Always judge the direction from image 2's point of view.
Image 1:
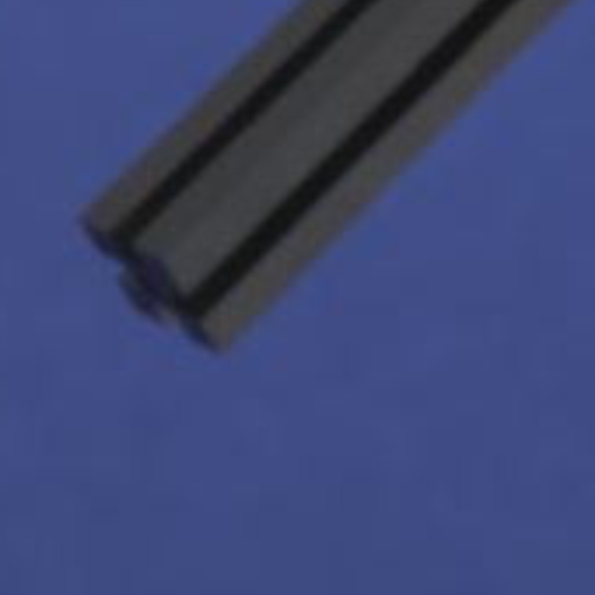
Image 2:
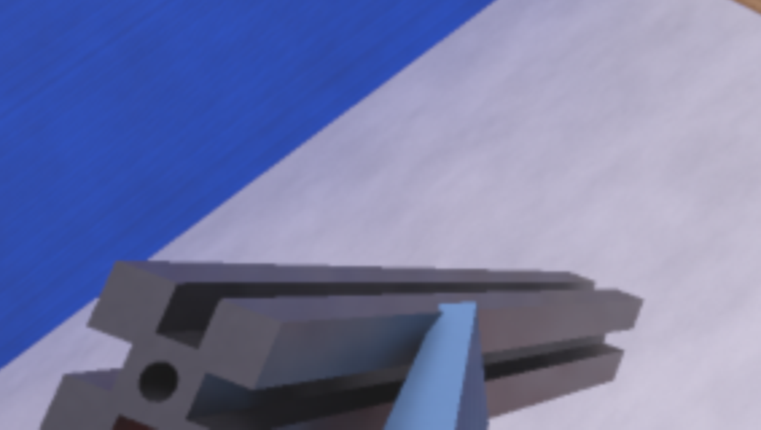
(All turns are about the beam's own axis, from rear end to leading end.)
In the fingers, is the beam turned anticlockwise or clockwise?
Clockwise
